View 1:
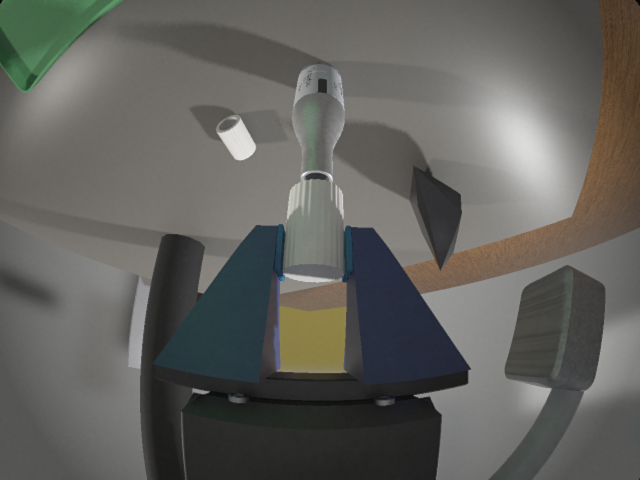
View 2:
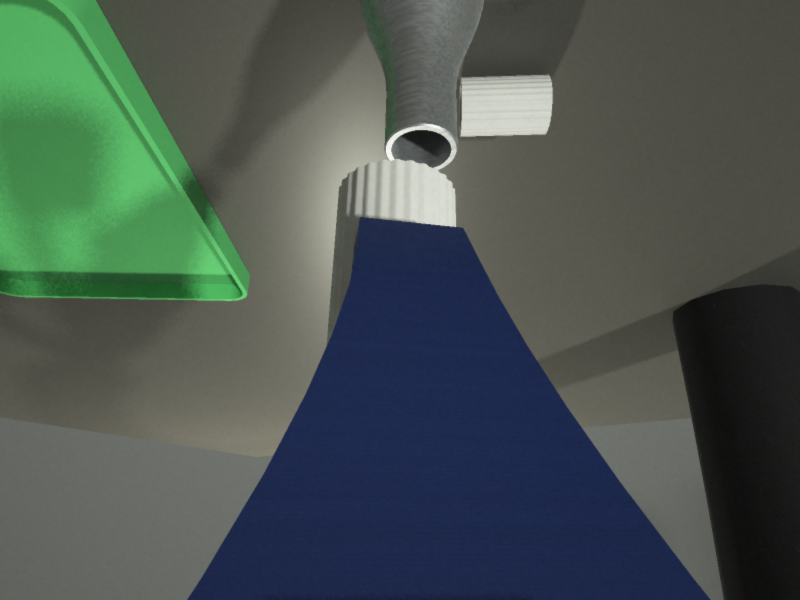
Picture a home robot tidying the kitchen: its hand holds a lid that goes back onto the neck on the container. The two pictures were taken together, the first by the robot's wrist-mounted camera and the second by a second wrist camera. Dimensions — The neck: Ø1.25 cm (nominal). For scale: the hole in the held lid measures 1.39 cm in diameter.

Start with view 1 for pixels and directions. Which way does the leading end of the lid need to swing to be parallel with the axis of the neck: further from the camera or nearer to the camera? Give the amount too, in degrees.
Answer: 0°
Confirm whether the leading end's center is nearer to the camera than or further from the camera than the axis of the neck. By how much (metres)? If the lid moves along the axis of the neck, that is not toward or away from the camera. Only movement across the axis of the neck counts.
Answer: 0.004 m nearer
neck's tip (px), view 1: [316, 180]
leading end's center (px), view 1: [316, 195]
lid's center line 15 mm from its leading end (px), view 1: [314, 233]
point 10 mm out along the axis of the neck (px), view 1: [315, 202]
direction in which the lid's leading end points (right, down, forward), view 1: [0.02, -0.91, 0.42]
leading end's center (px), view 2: [397, 196]
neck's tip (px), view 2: [421, 150]
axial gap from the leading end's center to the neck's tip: 0.010 m
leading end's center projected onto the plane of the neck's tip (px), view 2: [398, 147]
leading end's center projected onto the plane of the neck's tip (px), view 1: [316, 174]
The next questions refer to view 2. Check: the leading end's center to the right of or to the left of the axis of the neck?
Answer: left
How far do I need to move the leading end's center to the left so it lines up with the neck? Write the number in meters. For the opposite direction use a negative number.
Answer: -0.004
